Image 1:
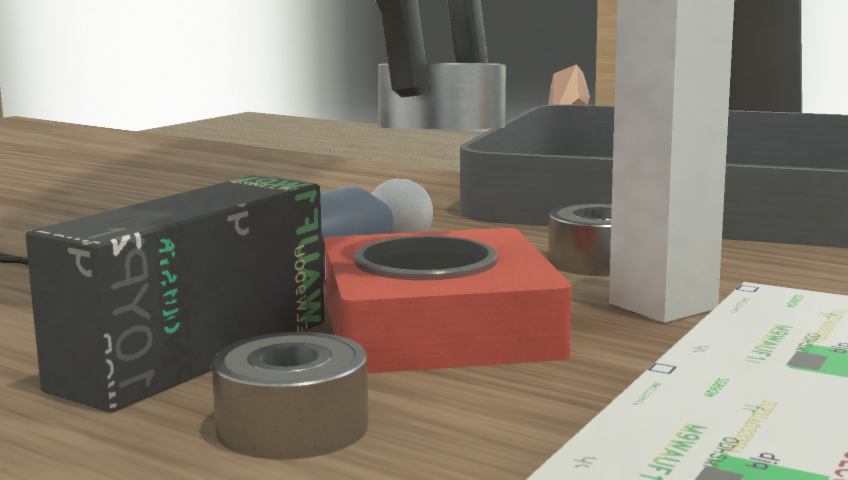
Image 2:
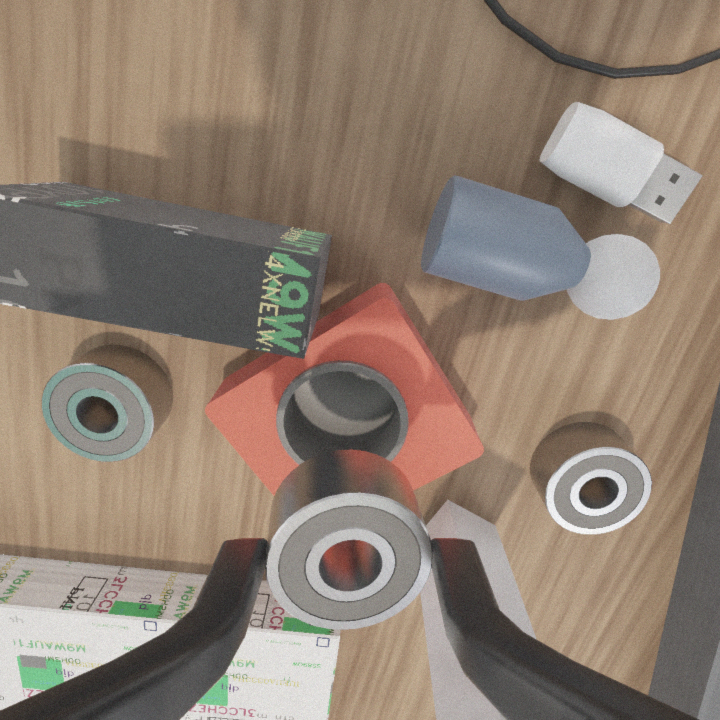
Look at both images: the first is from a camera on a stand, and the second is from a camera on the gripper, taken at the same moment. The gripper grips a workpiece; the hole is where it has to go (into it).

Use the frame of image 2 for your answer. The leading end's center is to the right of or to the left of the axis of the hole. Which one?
Right
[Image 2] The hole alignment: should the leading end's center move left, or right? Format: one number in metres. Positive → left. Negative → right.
0.0020
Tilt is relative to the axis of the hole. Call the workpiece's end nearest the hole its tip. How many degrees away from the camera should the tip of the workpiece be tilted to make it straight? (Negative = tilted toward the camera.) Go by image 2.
-3°
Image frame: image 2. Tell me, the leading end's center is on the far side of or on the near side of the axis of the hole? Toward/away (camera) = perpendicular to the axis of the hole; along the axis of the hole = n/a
Far side
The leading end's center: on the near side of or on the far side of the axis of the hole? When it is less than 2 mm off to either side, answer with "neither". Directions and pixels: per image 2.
Far side
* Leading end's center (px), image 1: (441, 127)
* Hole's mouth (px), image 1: (426, 252)
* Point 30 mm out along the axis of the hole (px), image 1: (424, 125)
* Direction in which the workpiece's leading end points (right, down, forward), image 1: [0.00, 0.99, 0.13]
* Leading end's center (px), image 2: (344, 514)
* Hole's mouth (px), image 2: (342, 425)
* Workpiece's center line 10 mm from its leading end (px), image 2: (348, 549)
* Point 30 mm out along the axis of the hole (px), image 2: (335, 500)
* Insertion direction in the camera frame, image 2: [0.01, -0.36, 0.93]
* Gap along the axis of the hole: 0.0296 m
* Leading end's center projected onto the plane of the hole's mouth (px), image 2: (349, 437)
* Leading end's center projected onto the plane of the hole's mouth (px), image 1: (442, 252)
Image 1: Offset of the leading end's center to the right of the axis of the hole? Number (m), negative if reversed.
0.0040
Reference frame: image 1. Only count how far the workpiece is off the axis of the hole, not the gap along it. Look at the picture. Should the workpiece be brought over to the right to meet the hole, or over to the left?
left
